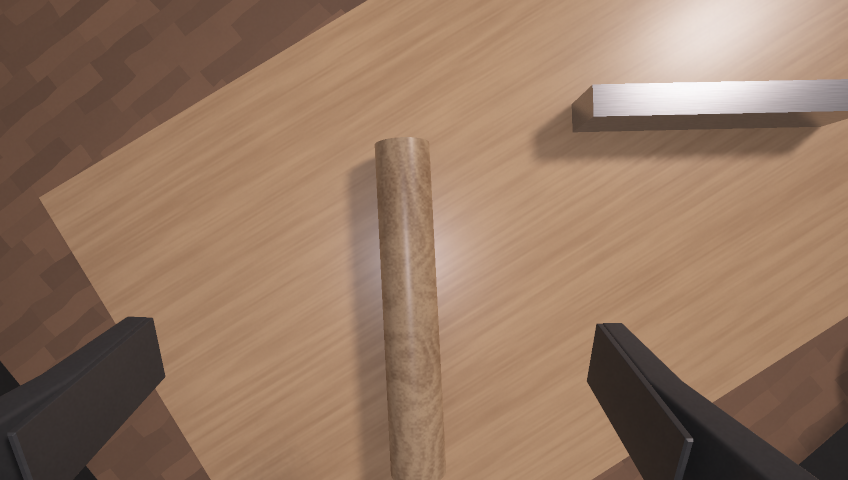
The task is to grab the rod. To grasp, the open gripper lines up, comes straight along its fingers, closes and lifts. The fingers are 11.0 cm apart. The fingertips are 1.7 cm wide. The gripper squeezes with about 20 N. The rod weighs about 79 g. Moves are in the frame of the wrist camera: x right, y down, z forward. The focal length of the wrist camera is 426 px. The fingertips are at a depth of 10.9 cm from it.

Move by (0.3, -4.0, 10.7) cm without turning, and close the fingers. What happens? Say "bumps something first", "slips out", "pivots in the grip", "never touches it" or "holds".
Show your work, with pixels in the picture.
Open fingertips: (298, 215) and (515, 218)
Their height above the table: 3.6 cm
Way in: clear.
Between the pads: nothing. They close 0.3 cm short of it.
Answer: never touches it

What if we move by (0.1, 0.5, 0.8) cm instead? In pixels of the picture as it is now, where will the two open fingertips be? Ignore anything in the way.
(182, 357) and (584, 362)

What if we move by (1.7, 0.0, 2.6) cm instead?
(265, 326) and (612, 331)

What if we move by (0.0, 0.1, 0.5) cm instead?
(172, 348) and (586, 353)

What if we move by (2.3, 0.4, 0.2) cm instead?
(256, 361) and (676, 366)

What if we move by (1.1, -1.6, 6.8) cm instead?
(287, 267) and (553, 271)

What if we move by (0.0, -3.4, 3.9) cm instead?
(229, 221) and (547, 227)

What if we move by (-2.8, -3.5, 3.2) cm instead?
(134, 215) and (468, 221)
